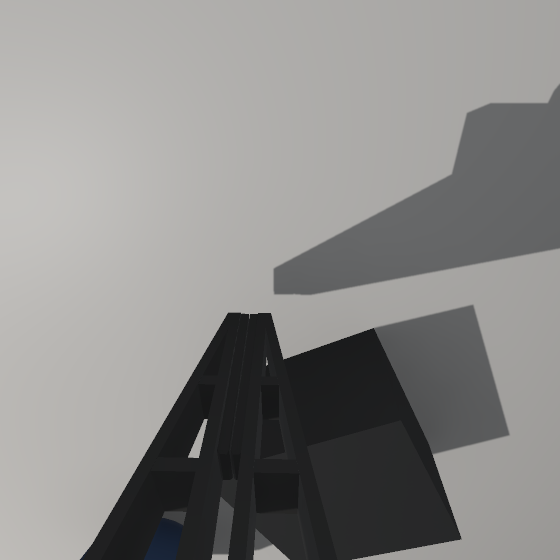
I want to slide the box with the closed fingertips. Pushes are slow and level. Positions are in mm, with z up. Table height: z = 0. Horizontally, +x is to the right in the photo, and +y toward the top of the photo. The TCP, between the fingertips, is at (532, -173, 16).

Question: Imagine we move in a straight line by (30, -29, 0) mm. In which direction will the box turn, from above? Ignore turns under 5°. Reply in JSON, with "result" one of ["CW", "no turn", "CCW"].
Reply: {"result": "CW"}
